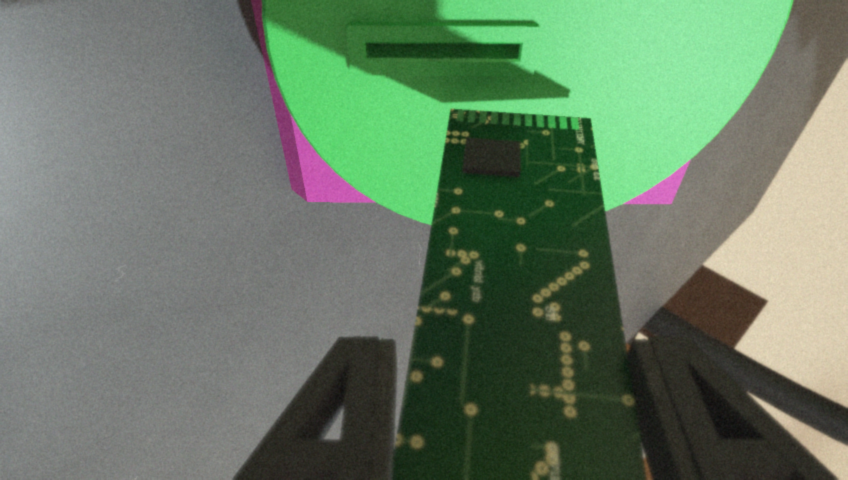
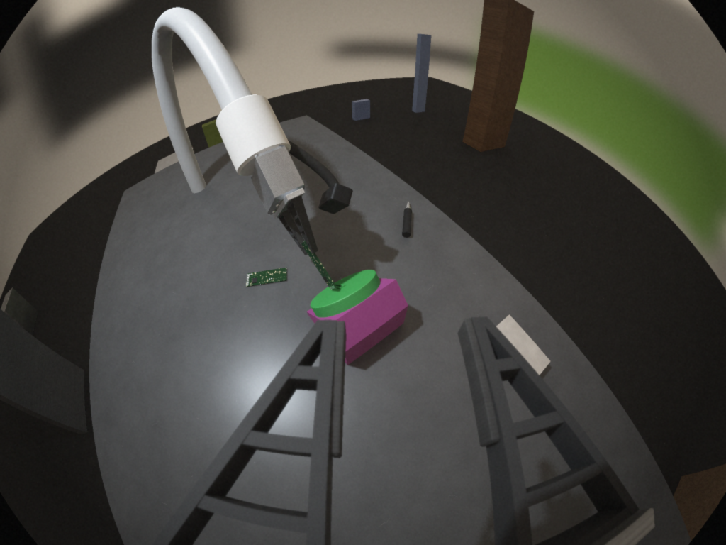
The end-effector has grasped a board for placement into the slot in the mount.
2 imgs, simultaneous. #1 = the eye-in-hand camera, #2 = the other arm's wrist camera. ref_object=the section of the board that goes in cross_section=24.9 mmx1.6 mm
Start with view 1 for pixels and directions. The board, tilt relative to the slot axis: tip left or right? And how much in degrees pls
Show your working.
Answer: Tip at [519, 116]
50 mm back along its center line: [517, 360]
If it were straight, that would be at [576, 352]
The difference has a component of 58.7 px left
At about 8.89 px/mm, that's 58.7 / 8.89 = 6.6 mm
Its tail end leans asin(6.6 / 50) = 8° that way, so its tip points right
Answer: 8° right
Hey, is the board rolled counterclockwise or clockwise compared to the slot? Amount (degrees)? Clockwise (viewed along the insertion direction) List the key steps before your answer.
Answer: Across its tip, its midline runs from [450, 111] to [589, 121]
Matched to the slot, that would run from [450, 111] to [589, 121]
So it's rolled about 0°
Answer: 0°
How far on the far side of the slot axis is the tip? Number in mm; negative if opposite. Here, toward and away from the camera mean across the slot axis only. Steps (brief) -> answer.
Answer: View 1: tip at [519, 116], slot at [442, 51]
View 2: tip at [333, 288], slot at [338, 285]
Let g be the gap along the axis, d the offset away from view 1's camera, and s the offset to the right in view 1
s ≈ 11.3 mm
In view 1 it looks 11.9 mm out along the axis: 0.42 g + 0.9 d - 0.13 s = 11.9
In view 2 it looks -1.0 mm out along the axis: 0.97 g - 0.11 d - 0.2 s = -1.0
Solving: g = 2.8 mm, d = 13.5 mm
Answer: 13.5
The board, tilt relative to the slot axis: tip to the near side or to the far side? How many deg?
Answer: 1° to the near side
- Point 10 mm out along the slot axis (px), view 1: [444, 80]
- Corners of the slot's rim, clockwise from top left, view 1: [365, 43], [520, 44], [518, 59], [366, 58]
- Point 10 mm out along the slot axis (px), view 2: [334, 278]
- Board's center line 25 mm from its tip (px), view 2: [322, 270]
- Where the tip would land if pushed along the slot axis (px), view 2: [334, 290]
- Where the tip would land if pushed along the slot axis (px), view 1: [517, 108]
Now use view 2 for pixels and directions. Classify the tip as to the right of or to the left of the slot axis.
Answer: Left
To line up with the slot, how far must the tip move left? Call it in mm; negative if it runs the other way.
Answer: -6.5
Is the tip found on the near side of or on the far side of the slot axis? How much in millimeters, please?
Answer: 16.4 mm to the near side
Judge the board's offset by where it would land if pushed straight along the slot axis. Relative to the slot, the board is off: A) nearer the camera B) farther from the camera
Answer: A
